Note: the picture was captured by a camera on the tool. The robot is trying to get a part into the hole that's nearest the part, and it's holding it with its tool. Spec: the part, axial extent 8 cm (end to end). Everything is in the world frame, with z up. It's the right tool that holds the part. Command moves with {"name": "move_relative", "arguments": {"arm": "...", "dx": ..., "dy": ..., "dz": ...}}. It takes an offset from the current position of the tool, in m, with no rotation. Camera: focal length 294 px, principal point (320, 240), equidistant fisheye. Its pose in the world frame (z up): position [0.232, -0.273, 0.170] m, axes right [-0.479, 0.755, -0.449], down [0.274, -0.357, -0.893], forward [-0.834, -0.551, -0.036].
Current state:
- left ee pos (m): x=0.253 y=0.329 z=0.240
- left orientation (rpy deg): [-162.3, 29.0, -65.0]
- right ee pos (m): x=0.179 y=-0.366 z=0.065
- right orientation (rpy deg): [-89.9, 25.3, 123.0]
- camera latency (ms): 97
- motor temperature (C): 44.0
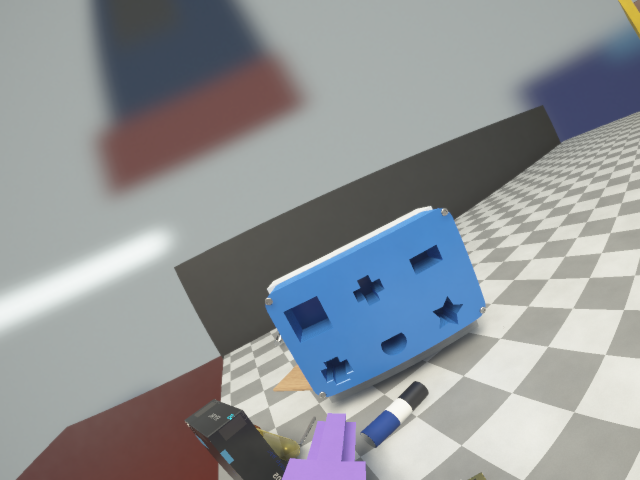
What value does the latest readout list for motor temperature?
44.0 C
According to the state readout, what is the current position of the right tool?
x=0.179 y=-0.366 z=0.065
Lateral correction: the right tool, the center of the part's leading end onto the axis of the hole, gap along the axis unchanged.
{"name": "move_relative", "arguments": {"arm": "right", "dx": -0.002, "dy": 0.004, "dz": -0.003}}
